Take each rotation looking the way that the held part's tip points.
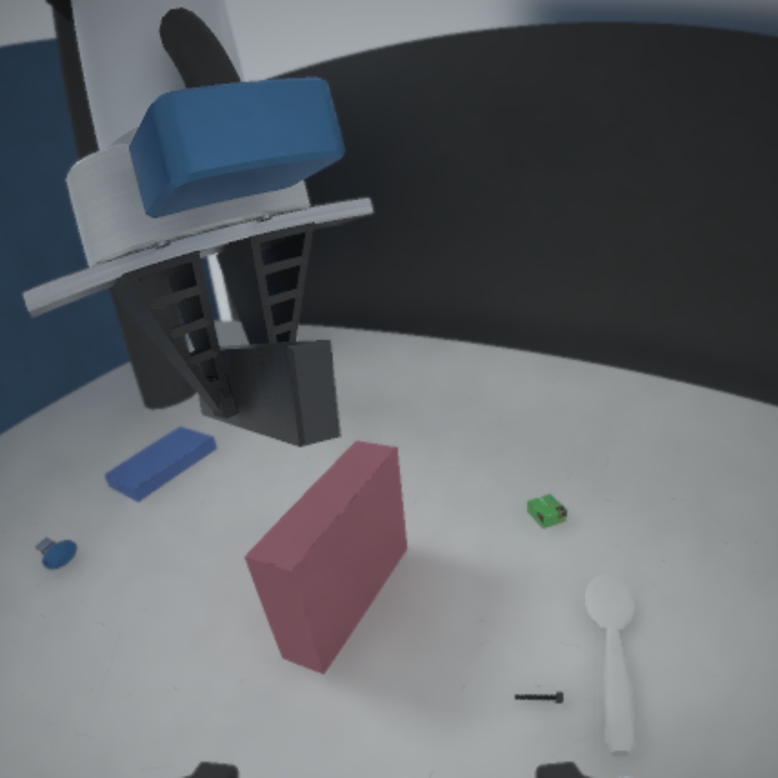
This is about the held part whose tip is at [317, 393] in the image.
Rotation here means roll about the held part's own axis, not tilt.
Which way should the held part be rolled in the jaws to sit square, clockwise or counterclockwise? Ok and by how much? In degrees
9.9° clockwise
